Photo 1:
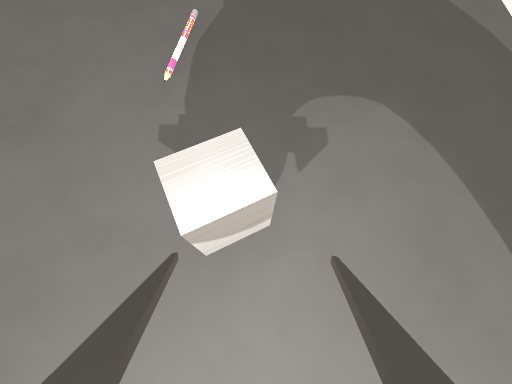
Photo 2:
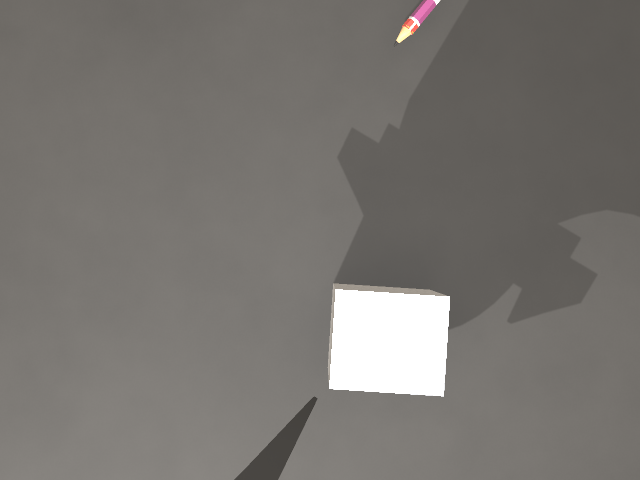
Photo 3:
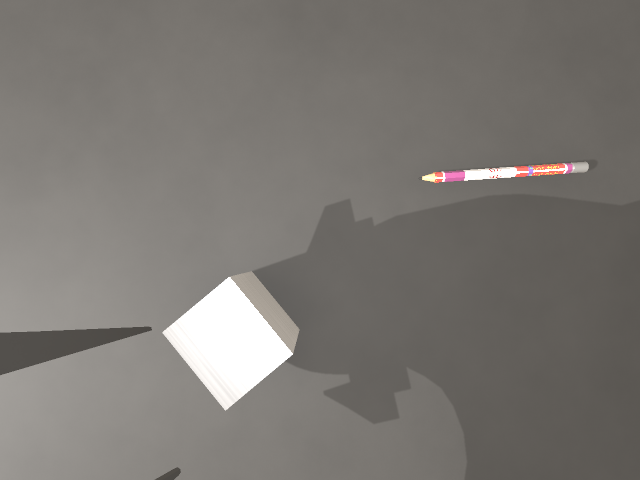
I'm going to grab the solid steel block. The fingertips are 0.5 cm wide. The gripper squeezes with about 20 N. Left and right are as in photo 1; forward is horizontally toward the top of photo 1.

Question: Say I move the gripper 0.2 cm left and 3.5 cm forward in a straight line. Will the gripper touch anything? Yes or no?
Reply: Yes
